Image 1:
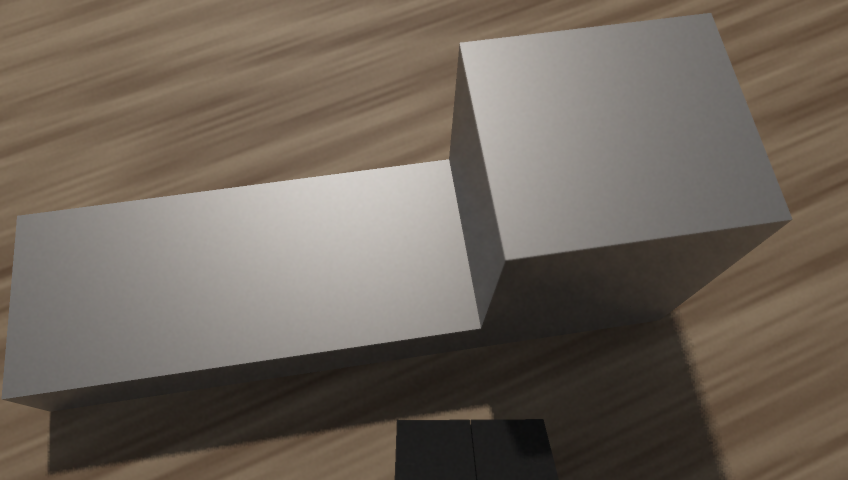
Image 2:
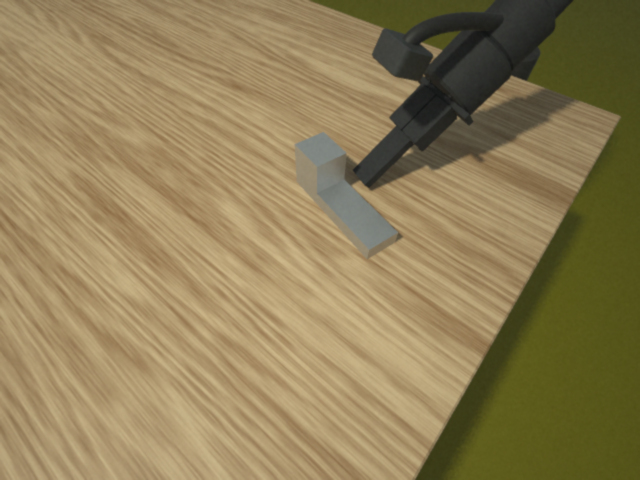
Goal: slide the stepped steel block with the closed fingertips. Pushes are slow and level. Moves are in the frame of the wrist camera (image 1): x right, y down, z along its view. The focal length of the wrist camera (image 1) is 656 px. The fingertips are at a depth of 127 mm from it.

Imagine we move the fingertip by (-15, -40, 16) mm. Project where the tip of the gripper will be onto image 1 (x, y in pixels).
(395, 232)

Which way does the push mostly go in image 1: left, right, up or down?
up

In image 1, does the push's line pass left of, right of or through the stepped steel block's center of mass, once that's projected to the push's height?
Left of it

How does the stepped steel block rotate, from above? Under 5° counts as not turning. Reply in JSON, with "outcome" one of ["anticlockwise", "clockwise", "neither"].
{"outcome": "clockwise"}

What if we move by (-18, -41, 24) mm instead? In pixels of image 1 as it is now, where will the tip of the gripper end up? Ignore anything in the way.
(383, 230)

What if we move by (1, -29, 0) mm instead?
(476, 293)
